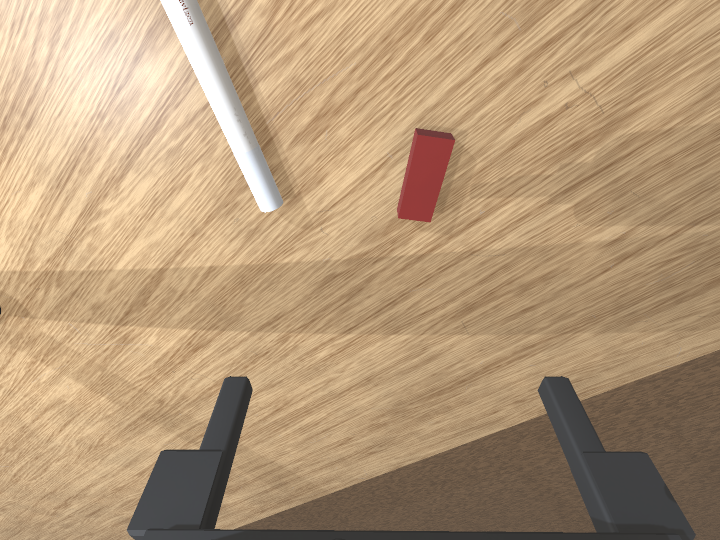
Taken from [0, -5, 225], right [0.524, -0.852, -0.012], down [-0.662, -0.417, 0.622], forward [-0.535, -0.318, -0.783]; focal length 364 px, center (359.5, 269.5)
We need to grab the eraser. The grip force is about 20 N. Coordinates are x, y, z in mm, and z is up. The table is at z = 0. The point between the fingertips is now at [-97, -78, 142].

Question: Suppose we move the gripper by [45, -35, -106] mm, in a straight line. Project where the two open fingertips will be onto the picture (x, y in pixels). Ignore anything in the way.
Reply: [381, 205] and [573, 203]

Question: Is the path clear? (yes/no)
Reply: yes

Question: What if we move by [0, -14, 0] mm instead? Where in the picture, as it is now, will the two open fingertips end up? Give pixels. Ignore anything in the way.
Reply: [285, 391] and [562, 391]

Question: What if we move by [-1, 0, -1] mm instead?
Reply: [252, 377] and [535, 378]

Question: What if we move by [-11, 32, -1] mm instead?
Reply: [163, 365] and [455, 365]

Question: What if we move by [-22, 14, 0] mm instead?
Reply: [201, 396] and [472, 396]
